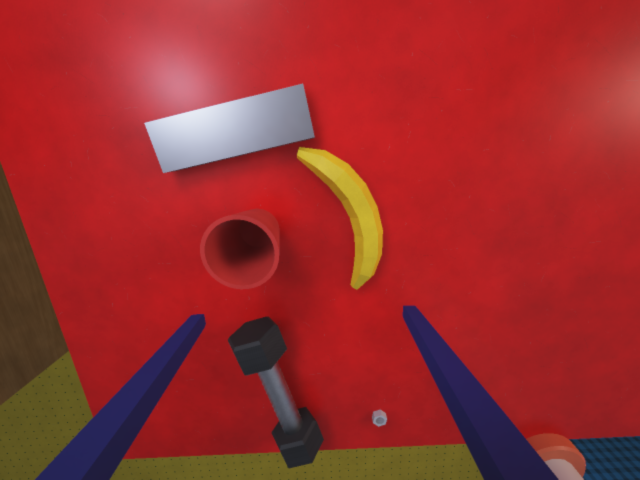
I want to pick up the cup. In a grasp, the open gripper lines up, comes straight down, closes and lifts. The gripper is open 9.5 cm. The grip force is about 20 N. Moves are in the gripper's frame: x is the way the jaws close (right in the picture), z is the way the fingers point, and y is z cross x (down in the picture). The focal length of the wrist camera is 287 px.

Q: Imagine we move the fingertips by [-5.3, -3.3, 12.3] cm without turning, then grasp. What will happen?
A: It slips out as the fingers close.

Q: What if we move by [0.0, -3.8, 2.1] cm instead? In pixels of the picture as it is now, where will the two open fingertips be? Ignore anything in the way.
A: [208, 232] and [394, 224]

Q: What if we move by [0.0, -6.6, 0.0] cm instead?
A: [179, 179] and [409, 169]

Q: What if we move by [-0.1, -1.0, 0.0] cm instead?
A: [199, 300] and [401, 292]

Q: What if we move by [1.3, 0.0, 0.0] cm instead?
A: [231, 317] and [429, 309]

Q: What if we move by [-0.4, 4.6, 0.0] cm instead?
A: [210, 395] and [391, 388]

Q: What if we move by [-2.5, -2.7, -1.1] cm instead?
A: [123, 279] and [351, 269]

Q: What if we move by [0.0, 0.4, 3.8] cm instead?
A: [229, 289] and [384, 283]

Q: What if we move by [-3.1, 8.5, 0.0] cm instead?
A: [174, 451] and [342, 445]
